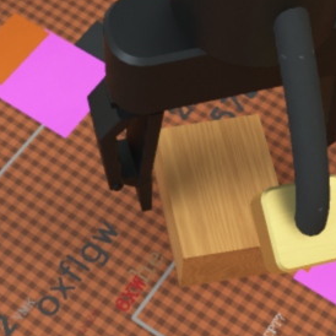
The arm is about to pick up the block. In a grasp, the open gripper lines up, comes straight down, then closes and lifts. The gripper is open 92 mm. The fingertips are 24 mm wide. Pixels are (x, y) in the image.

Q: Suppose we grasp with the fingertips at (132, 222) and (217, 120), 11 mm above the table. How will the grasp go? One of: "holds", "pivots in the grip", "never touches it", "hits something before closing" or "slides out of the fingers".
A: slides out of the fingers
